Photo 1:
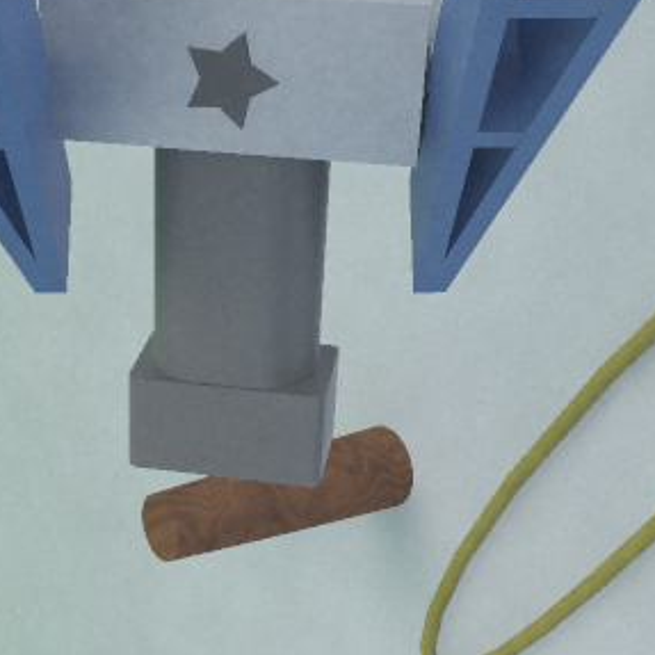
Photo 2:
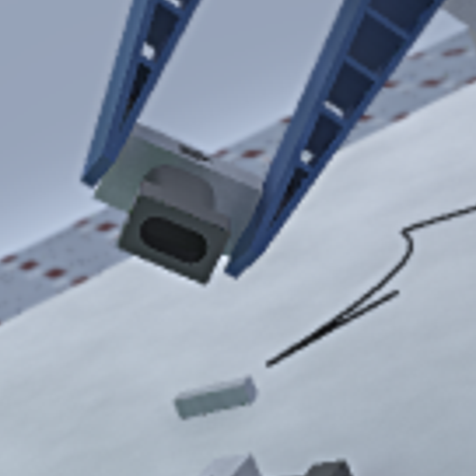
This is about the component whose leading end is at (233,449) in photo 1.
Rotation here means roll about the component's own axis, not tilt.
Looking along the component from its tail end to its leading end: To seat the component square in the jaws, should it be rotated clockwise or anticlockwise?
anticlockwise
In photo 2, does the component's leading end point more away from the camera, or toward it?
toward
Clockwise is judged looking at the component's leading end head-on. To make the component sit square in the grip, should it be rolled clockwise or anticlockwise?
clockwise
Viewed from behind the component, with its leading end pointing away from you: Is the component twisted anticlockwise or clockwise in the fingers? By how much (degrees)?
clockwise, 10°
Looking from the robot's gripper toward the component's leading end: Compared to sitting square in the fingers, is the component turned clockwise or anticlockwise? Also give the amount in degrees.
clockwise, 10°
